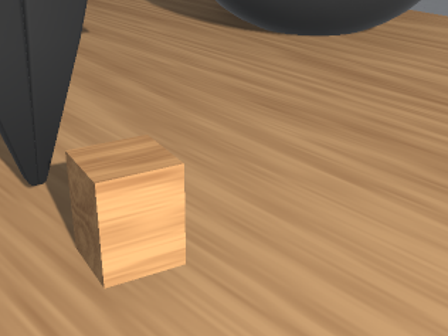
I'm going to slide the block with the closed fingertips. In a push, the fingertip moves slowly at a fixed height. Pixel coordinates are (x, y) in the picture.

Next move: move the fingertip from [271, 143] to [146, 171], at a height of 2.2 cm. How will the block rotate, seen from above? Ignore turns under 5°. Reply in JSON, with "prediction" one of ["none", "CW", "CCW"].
{"prediction": "CCW"}
